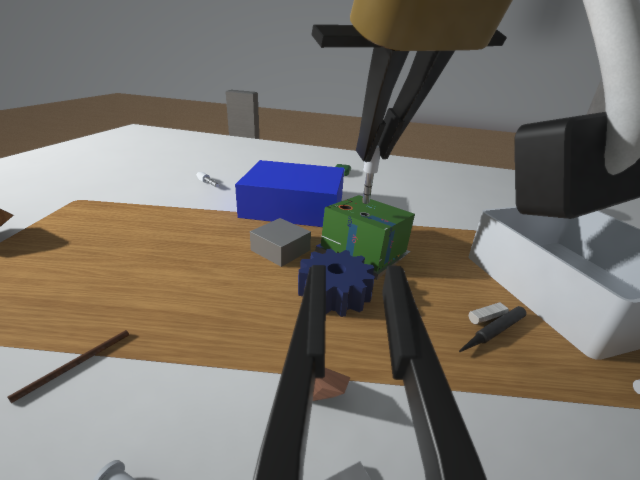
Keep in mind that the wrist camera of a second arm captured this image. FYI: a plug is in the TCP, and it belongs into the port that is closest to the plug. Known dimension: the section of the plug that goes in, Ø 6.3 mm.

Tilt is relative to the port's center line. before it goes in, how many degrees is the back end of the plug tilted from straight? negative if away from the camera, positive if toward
+10°
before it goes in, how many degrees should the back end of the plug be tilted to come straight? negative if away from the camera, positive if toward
-10°
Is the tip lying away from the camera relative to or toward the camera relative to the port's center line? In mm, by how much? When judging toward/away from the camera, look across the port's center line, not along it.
Hard to tell from this view: probably between 9.0 mm toward and 2.0 mm away. I'd look again from closer, or from another side.
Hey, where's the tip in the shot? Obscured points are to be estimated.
(365,202)
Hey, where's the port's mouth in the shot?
(364,214)
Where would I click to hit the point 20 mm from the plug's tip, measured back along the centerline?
(368,181)
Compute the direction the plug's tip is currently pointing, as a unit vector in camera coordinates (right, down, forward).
[-0.05, 0.81, 0.59]
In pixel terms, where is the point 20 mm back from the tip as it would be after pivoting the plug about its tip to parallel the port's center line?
(369,180)
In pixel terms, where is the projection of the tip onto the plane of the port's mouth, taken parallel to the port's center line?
(363,214)
